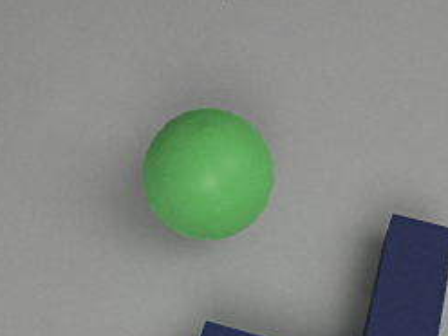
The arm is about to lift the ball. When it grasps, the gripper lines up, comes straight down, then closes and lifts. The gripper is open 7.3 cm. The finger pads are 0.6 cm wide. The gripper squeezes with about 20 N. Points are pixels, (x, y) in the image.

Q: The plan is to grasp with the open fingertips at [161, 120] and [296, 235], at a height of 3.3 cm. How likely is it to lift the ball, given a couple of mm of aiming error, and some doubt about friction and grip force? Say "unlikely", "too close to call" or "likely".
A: too close to call
